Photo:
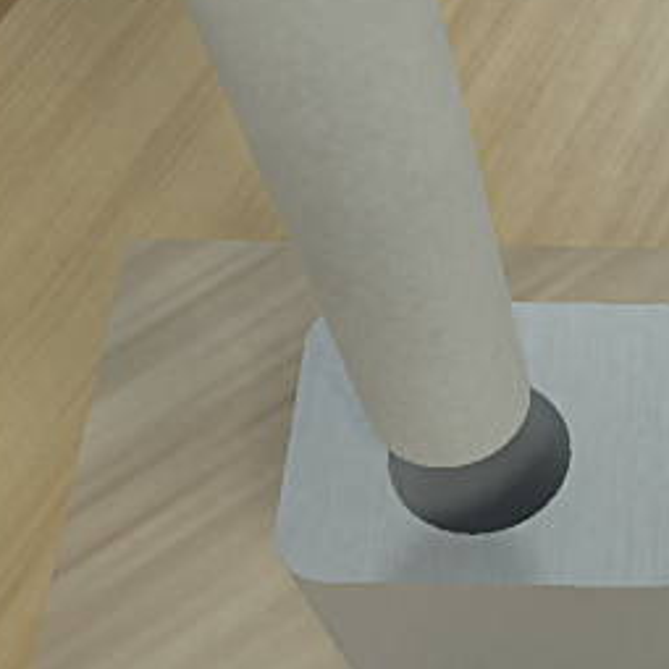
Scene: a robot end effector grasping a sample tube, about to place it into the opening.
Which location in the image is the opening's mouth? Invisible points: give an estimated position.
(479, 453)
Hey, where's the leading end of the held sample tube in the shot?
(450, 401)
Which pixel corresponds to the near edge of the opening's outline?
(504, 529)
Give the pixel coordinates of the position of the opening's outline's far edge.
(455, 380)
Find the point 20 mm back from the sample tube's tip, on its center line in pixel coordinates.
(404, 266)
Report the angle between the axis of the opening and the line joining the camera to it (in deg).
33
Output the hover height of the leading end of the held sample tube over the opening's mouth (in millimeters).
10.6
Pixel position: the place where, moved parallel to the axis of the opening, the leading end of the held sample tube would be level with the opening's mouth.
(469, 459)
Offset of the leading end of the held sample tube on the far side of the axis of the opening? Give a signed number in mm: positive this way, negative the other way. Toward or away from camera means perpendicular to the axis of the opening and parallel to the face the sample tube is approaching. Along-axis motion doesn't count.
-0.4
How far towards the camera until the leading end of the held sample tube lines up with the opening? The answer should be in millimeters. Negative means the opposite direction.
-0.4
